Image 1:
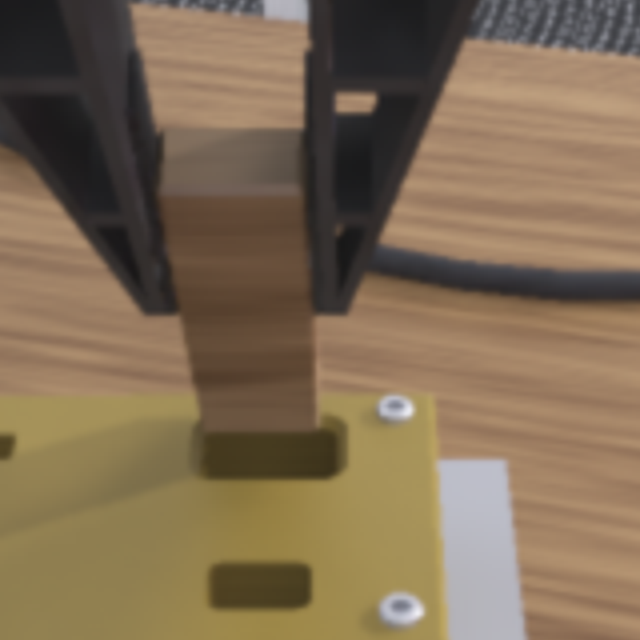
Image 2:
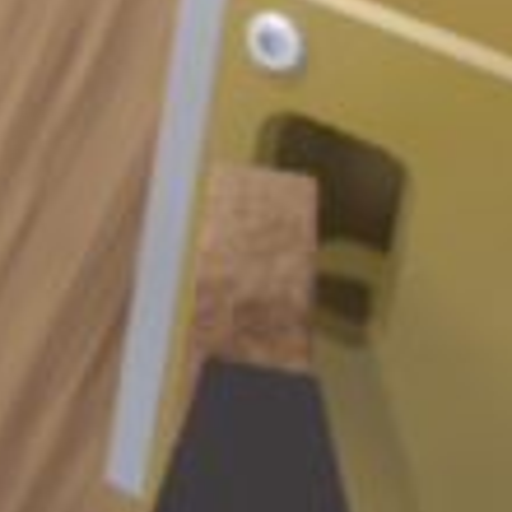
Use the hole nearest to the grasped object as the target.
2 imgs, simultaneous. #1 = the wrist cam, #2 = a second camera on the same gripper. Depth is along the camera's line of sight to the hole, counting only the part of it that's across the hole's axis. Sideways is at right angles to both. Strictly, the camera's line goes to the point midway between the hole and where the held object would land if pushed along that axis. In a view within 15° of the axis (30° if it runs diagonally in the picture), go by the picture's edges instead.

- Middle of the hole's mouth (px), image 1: (268, 446)
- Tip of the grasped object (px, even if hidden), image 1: (261, 406)
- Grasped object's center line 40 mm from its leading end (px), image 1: (234, 184)
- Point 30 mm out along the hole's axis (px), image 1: (254, 230)
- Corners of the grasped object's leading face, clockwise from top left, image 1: (210, 383), (313, 383), (312, 429), (208, 429)
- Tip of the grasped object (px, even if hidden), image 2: (253, 235)
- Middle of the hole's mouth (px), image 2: (322, 231)
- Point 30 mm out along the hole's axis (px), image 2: (151, 507)
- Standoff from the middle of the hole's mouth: 2.7 mm
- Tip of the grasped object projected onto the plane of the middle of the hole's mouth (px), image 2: (266, 216)
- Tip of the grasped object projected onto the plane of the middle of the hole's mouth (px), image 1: (262, 423)
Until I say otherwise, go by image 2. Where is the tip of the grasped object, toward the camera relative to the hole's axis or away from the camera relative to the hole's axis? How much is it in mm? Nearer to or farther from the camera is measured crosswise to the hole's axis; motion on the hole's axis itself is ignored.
Away, 2.5 mm
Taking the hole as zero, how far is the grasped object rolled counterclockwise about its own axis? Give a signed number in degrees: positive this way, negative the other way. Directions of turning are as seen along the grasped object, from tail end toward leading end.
0
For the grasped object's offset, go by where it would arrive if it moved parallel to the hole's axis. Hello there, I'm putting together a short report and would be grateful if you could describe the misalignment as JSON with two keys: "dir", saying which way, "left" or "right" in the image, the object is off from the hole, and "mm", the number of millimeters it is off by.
{"dir": "left", "mm": 4.4}
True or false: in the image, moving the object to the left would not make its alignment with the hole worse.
False
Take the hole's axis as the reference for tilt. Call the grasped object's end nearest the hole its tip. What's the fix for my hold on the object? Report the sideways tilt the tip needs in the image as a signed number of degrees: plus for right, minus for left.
20°
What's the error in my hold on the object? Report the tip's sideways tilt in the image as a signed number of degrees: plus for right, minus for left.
-20°
